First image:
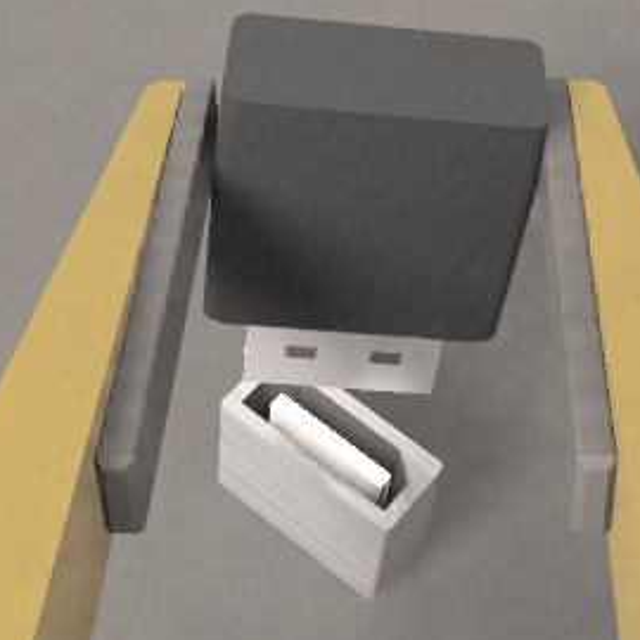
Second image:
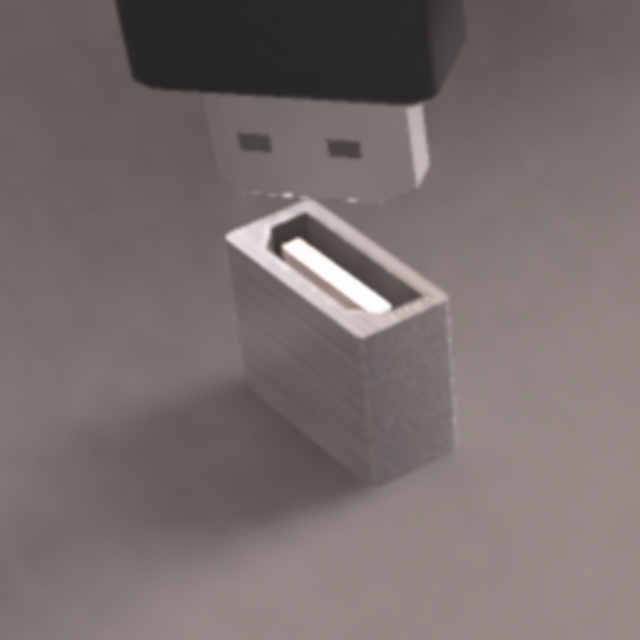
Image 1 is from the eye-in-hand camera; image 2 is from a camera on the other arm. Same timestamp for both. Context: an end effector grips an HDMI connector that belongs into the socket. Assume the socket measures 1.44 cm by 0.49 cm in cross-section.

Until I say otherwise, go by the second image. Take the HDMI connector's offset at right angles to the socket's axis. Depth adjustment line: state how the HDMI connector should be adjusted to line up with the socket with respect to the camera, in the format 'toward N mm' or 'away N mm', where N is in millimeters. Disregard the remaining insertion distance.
away 1.5 mm

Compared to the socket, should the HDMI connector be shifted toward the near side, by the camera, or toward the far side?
Toward the far side, 1.5 mm.

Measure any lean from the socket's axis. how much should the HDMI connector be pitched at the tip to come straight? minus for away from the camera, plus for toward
+4.0°

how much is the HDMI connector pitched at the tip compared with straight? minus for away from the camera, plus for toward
-4.0°

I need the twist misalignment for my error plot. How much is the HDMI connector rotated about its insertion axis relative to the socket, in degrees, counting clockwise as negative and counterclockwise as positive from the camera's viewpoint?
37.3°
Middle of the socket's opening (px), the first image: [331, 434]
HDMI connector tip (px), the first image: [337, 365]
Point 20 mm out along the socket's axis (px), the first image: [352, 291]
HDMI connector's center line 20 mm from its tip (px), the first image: [369, 186]
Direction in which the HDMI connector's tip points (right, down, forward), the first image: [-0.15, 0.71, 0.69]
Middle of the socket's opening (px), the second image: [334, 266]
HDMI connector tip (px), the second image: [319, 180]
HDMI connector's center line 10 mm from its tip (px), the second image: [297, 49]
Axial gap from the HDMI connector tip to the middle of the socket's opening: 7.7 mm
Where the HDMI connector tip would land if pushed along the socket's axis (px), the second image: [328, 278]
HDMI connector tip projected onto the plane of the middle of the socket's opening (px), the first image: [330, 416]

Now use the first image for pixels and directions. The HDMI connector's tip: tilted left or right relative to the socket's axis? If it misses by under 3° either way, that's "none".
none
